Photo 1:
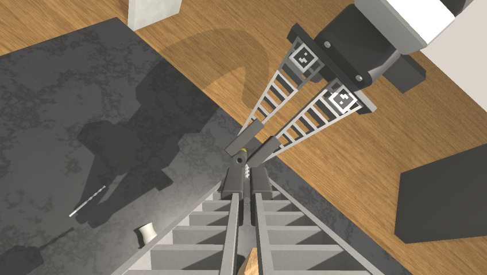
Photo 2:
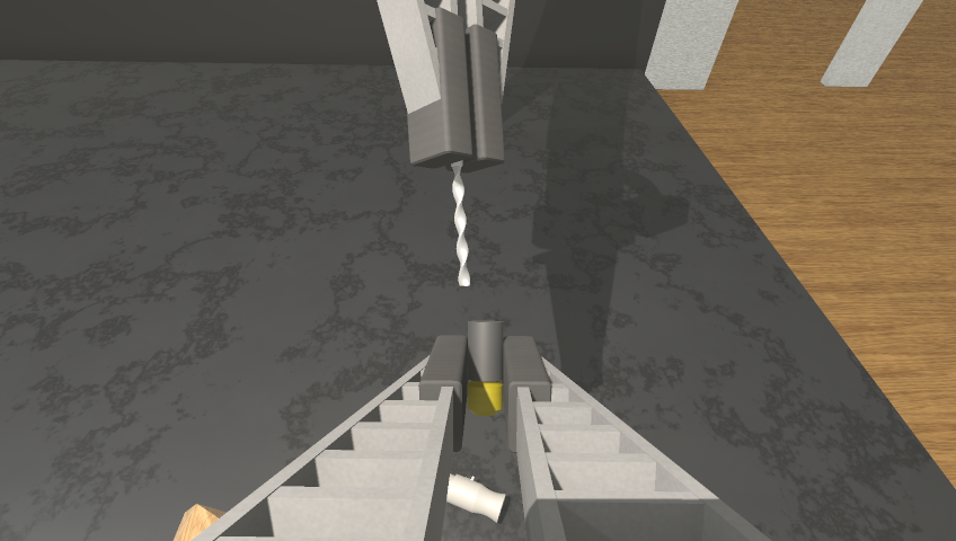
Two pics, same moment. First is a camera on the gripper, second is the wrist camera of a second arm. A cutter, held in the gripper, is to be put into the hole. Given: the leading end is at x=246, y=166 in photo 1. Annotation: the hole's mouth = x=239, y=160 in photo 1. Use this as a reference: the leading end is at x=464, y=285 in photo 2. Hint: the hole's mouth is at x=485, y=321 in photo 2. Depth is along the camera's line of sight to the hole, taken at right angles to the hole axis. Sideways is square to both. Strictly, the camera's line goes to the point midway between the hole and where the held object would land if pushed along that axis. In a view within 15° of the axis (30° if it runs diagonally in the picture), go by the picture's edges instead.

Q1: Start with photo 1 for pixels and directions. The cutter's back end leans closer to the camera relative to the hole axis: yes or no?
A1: yes

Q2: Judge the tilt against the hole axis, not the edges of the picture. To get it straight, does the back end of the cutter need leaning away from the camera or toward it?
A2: Away from the camera

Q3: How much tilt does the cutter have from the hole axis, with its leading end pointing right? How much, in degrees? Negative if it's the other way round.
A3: -5

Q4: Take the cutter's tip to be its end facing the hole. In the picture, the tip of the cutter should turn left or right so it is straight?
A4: right

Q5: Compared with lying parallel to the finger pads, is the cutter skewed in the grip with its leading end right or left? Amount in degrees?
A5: 0°

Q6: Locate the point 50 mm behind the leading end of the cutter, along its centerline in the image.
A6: x=247, y=193

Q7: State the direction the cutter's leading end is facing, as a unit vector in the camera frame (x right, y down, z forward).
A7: [0.01, -0.15, 0.99]

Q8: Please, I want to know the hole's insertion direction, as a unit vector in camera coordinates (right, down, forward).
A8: [0.11, -0.14, 0.98]

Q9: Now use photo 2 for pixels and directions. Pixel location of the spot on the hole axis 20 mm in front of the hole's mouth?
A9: x=486, y=250

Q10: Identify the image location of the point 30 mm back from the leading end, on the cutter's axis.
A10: x=457, y=176

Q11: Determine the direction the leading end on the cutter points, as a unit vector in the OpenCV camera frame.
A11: [0.06, 1.00, 0.00]

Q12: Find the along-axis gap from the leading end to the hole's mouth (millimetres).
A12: 9.9 mm

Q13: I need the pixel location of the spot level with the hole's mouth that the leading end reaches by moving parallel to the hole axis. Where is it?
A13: x=464, y=321

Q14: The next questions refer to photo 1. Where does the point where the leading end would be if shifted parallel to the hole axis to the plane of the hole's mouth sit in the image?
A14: x=248, y=162

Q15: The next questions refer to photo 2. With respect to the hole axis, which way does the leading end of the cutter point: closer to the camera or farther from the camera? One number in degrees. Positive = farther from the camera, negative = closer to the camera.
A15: +4
